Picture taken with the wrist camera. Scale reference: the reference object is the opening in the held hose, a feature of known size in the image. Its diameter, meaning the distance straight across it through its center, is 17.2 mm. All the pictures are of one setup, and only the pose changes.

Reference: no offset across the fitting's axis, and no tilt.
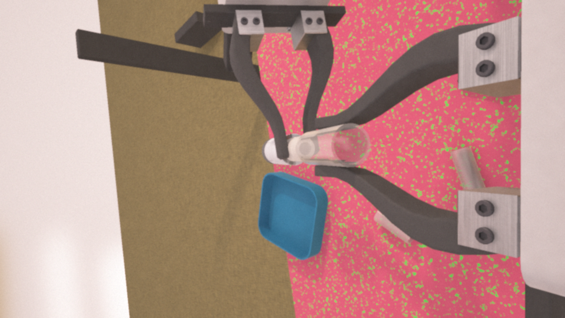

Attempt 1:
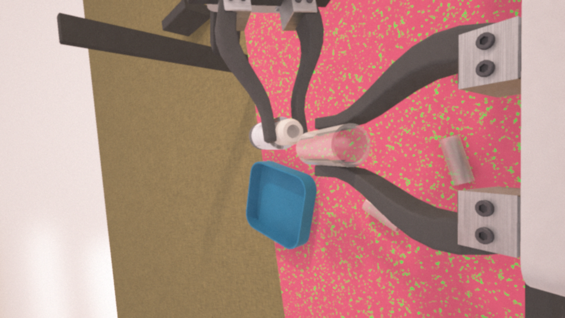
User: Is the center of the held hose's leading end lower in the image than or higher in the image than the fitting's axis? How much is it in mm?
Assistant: Lower, 11.0 mm

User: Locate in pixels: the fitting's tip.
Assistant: [293, 131]

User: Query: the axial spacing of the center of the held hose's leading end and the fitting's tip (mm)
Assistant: 6.9 mm

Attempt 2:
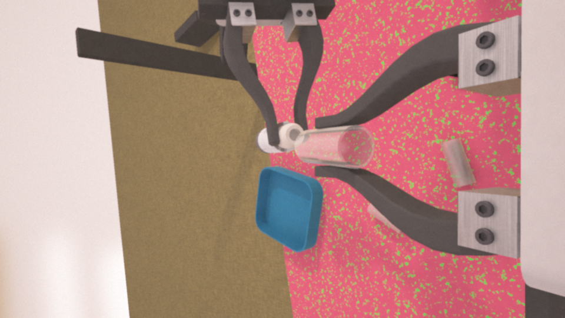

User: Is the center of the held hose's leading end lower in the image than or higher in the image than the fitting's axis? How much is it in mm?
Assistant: Lower, 8.5 mm

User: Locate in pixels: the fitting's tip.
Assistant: [295, 134]

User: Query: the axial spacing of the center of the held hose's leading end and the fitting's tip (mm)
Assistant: 21.0 mm

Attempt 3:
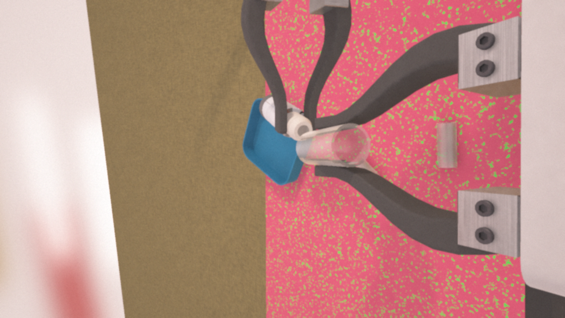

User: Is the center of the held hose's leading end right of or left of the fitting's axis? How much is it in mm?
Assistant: Left, 3.7 mm

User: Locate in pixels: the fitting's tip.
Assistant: [303, 131]

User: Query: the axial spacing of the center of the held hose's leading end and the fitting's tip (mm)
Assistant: 23.4 mm

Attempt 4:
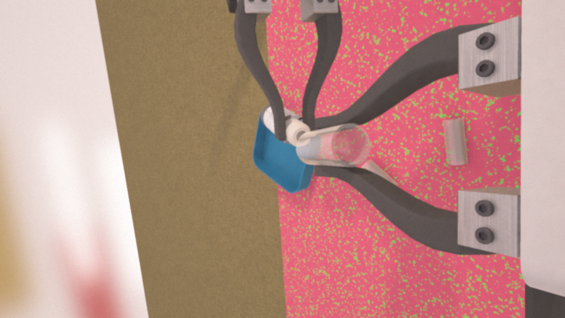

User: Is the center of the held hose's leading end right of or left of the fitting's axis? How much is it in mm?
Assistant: Left, 2.6 mm

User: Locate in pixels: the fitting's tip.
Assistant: [302, 136]

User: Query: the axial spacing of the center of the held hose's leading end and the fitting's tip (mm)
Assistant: 24.4 mm

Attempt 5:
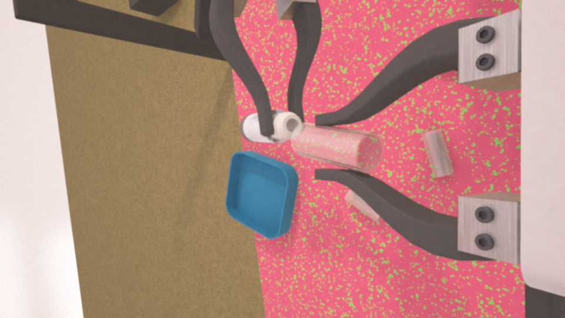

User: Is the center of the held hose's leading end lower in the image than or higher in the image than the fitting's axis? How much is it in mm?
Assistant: Lower, 8.3 mm

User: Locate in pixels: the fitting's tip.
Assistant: [292, 125]

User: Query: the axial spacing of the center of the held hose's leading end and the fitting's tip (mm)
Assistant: 4.8 mm

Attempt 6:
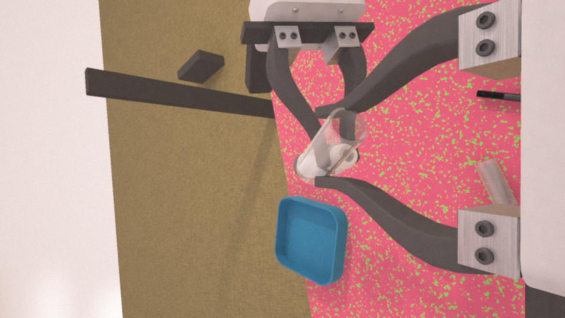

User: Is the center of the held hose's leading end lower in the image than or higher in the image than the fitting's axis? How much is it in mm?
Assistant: Lower, 4.1 mm

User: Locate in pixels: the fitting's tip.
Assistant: [348, 155]

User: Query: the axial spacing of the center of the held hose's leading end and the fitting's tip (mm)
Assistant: 3.6 mm

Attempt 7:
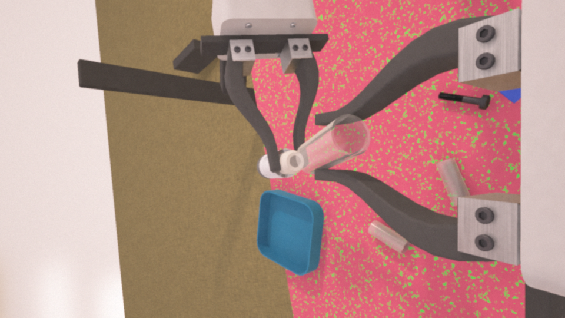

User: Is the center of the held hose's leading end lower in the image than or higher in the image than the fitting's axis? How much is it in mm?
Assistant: Higher, 0.1 mm

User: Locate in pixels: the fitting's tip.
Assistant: [295, 161]

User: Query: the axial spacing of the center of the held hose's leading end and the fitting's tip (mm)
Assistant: 31.0 mm
